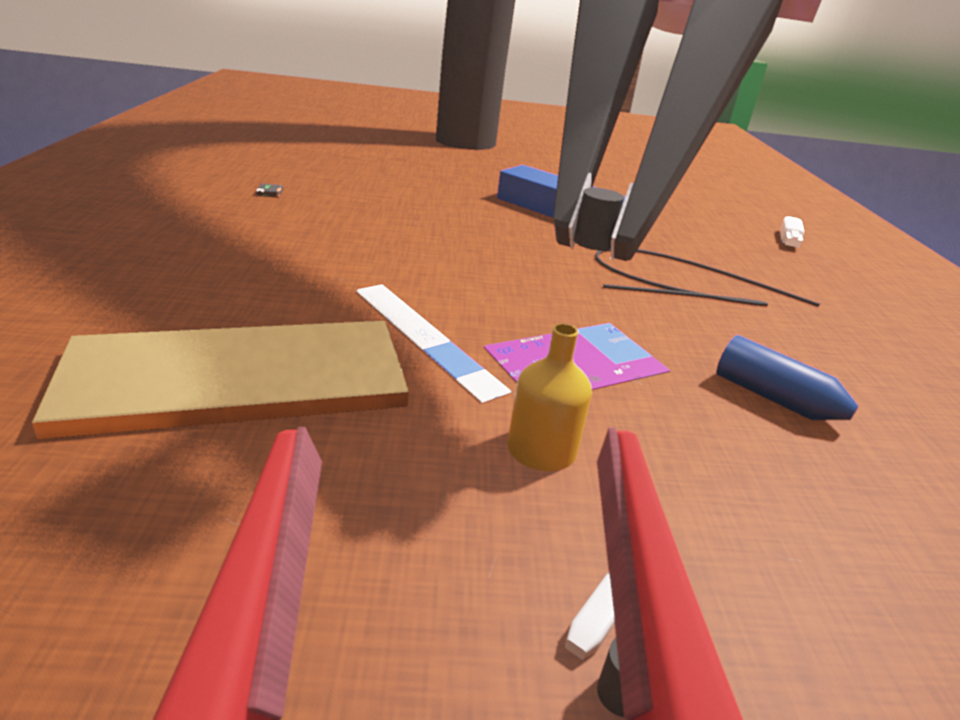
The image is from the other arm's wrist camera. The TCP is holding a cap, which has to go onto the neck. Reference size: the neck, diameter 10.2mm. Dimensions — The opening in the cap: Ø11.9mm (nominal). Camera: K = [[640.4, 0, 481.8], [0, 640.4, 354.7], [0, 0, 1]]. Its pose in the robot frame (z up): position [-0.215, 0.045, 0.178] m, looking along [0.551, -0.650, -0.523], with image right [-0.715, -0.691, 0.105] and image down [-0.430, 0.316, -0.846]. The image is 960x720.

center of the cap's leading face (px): (592, 243)
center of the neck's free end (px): (565, 329)
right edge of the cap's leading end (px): (612, 247)
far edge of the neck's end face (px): (567, 323)
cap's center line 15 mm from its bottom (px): (601, 203)
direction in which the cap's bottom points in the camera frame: [-0.12, 0.85, 0.51]
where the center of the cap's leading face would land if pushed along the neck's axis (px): (575, 328)
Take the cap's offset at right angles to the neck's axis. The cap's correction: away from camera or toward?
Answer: Toward the camera.
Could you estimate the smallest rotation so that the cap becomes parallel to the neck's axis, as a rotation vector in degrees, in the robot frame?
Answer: [-1, 0, 0]
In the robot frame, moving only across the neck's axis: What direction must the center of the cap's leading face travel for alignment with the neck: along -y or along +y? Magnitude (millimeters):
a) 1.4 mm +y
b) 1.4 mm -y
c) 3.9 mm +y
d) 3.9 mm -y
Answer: c
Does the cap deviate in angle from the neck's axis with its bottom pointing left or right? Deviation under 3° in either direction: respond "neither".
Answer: neither
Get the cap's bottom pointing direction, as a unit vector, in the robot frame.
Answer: [0.01, 0.02, -1.00]
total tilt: 1°
